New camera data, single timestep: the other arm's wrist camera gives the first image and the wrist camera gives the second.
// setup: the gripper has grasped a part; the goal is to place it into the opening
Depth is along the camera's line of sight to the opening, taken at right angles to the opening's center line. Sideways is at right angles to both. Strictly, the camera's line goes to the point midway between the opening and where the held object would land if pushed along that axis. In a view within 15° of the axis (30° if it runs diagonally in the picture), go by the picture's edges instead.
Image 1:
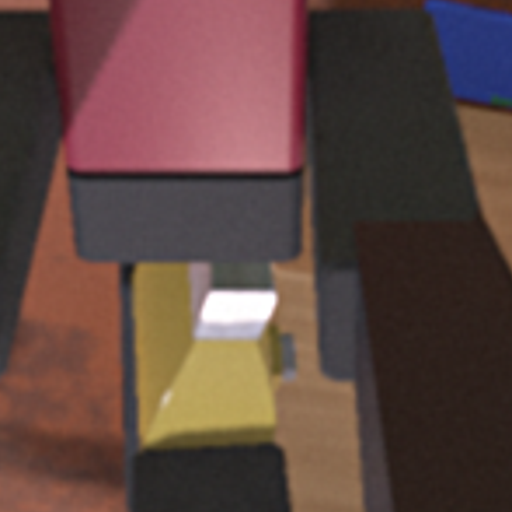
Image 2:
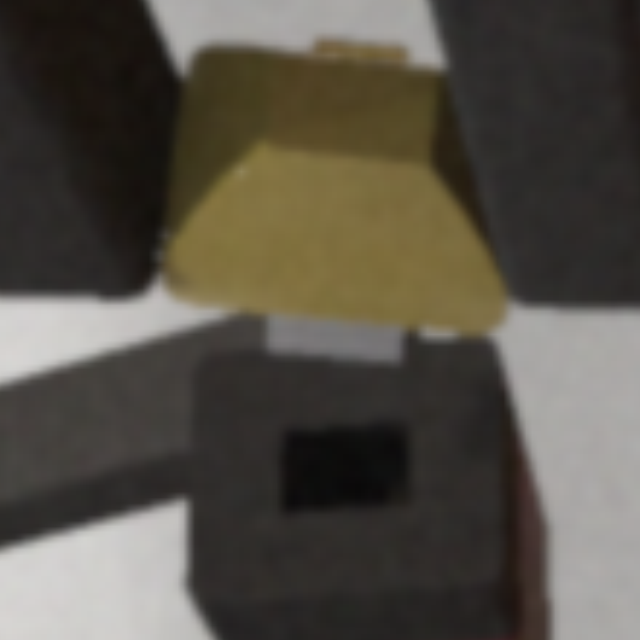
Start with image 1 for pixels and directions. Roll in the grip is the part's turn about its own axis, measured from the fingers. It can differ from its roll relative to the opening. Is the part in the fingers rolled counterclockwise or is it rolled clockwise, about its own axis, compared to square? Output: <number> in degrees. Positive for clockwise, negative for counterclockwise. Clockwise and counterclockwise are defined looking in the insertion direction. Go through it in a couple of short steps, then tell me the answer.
Across its leading end, its midline runs from (207, 253) to (272, 254)
Square in the fingers, that would run from (207, 253) to (272, 255)
So it's rolled about 1° clockwise
=> 1
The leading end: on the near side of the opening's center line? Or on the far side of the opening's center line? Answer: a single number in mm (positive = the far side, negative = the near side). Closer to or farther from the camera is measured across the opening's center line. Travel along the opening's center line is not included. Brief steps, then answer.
Image 1: leading end at (240, 254), opening at (191, 166)
Image 2: leading end at (338, 313), opening at (345, 465)
Let g be the gap along the axis, d the offset away from image 1's camera, and s the offset to the right in image 1
s ≈ 3.9 mm
In image 1 it looks 7.6 mm out along the axis: 0.67 g - 0.74 d + 0.01 s = 7.6
In image 2 it looks 3.0 mm across the axis (right is positive): 0.93 d + 0.37 s = 3.0
Solving: g = 13.1 mm, d = 1.7 mm
=> 1.7
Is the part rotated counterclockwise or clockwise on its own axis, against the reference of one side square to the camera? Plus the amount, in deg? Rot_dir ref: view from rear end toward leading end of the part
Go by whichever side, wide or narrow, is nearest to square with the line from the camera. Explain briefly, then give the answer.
Across its leading end, its midline runs from (207, 253) to (272, 254)
Square to the camera, that would run from (209, 242) to (271, 266)
So it's rolled about 22° clockwise
=> Clockwise, 22°
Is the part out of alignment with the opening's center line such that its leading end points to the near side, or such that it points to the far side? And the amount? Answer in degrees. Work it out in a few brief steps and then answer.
Leading end at (240, 254)
30 mm back along its center line: (187, 396)
If it were straight, that would be at (242, 452)
The difference has a component of 51.2 px to the far side
At about 8.6 px/mm, that's 51.2 / 8.6 = 6.0 mm
Its rear end leans asin(6.0 / 30) = 12° that way, so its leading end points to the near side
=> Near side, 12°
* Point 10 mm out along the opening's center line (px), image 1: (194, 246)
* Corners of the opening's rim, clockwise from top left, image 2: (283, 428), (408, 419), (408, 504), (281, 513)
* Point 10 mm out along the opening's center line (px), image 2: (317, 395)
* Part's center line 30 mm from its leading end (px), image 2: (352, 131)
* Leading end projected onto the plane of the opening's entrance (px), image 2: (374, 410)
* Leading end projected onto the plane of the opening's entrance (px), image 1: (239, 150)
